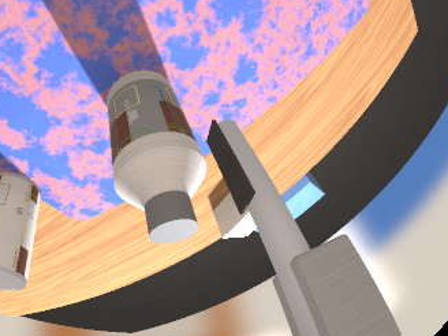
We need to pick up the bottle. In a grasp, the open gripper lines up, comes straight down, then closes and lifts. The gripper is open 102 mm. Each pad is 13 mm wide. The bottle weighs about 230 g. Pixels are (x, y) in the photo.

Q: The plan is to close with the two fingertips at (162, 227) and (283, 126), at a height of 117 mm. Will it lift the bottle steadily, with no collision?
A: No.
